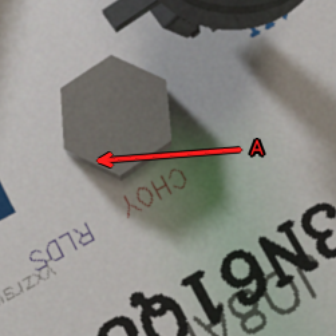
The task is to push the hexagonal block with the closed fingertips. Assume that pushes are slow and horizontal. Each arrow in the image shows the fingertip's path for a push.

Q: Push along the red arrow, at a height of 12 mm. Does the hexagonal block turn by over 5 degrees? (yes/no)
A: yes

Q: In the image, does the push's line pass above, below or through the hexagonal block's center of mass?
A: Below it

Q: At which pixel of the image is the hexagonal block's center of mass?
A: (116, 117)
